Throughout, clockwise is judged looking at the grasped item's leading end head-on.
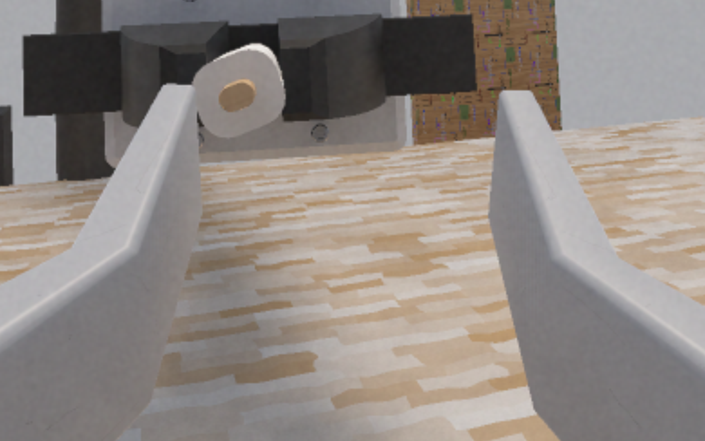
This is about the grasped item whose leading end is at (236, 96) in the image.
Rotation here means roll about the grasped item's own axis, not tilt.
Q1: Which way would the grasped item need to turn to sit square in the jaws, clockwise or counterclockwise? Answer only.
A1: Clockwise
